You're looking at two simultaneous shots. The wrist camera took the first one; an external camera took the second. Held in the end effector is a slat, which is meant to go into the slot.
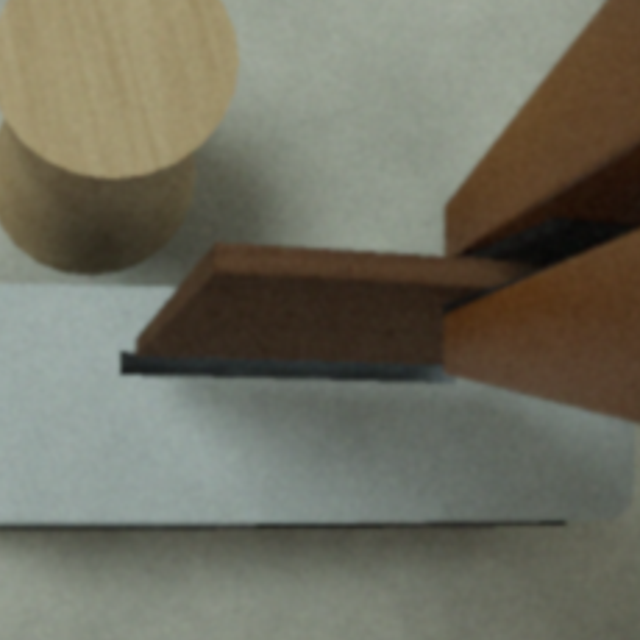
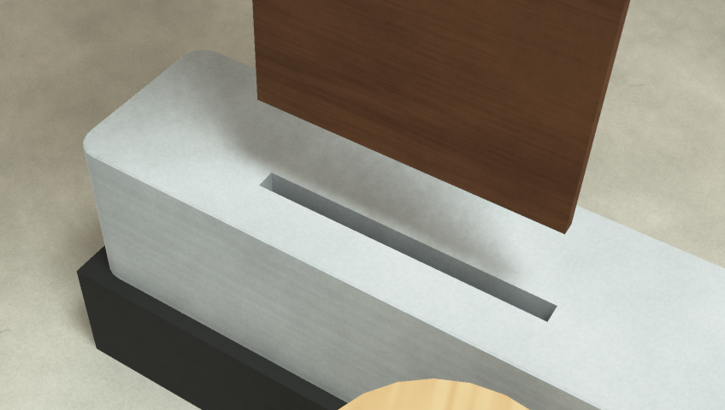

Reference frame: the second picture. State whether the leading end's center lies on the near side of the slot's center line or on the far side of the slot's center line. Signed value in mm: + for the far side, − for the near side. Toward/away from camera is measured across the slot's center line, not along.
-1
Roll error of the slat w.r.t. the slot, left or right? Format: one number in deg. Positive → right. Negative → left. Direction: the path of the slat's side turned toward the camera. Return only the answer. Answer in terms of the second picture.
0
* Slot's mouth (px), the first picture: (293, 367)
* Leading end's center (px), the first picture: (323, 352)
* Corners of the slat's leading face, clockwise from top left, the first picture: (134, 339), (498, 351), (498, 367), (134, 356)
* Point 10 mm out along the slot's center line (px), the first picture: (304, 363)
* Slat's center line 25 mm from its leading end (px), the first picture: (363, 339)
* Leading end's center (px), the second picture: (405, 159)
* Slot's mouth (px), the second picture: (400, 242)
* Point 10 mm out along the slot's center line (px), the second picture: (403, 208)
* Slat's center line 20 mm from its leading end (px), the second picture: (413, 75)
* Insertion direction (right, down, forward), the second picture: [-0.03, 0.70, 0.71]
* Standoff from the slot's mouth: 24 mm
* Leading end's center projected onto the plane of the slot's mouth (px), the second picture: (398, 244)
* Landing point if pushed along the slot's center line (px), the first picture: (293, 363)
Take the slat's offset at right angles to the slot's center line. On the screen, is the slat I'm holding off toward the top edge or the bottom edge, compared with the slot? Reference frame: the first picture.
top
